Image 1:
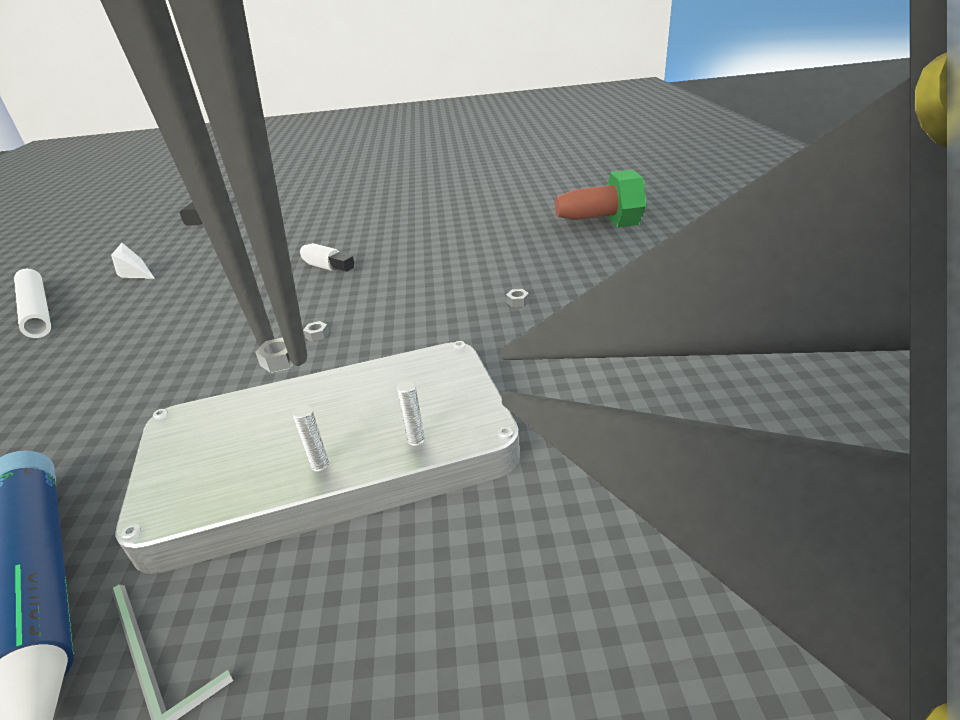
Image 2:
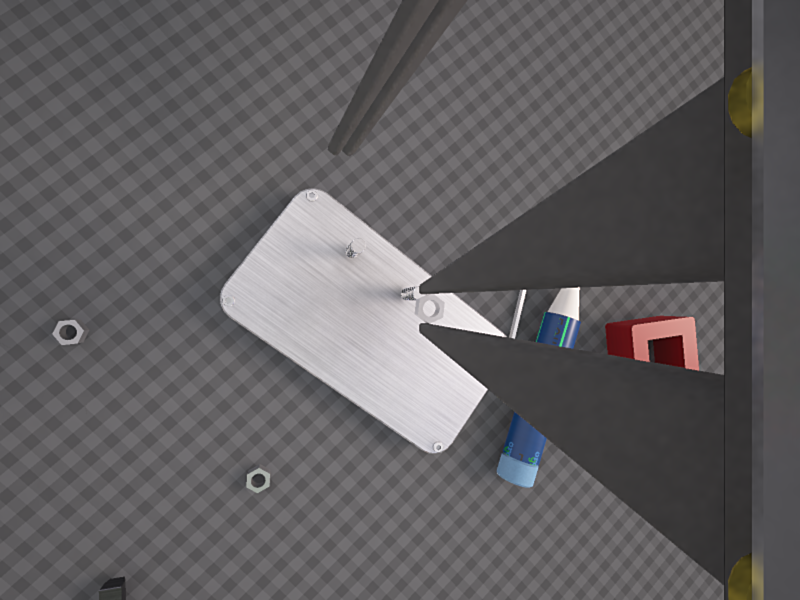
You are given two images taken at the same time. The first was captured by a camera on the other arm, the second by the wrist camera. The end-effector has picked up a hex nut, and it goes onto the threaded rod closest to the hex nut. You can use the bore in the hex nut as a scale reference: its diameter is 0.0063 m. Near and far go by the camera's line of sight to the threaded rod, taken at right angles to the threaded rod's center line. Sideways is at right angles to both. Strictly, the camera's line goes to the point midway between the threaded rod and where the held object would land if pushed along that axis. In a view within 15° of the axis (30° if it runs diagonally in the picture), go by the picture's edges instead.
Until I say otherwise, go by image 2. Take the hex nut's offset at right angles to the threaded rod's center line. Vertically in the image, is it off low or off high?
Low
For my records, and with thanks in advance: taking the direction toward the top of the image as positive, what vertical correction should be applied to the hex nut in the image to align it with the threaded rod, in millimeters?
+6 mm
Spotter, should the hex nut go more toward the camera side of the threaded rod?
No
